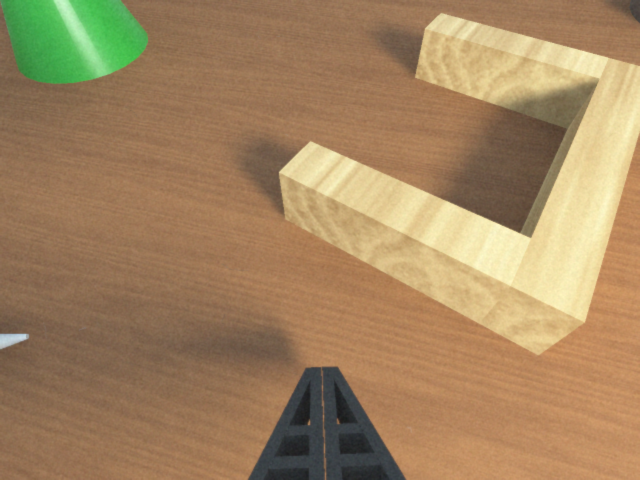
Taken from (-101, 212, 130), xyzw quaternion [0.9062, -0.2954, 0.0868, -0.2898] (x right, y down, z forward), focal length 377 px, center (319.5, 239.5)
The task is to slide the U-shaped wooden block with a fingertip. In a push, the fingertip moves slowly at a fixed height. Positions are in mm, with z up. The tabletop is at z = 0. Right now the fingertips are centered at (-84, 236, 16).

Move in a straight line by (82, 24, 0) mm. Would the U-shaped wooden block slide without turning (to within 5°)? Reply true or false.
true
